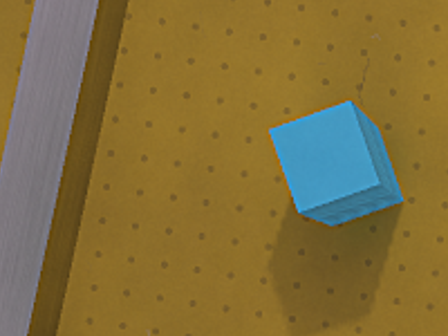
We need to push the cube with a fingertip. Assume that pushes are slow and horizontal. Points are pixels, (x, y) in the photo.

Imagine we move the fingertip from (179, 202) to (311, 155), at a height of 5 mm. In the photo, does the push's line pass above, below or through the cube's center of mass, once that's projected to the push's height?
Above it

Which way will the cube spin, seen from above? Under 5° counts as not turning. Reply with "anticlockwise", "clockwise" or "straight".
clockwise
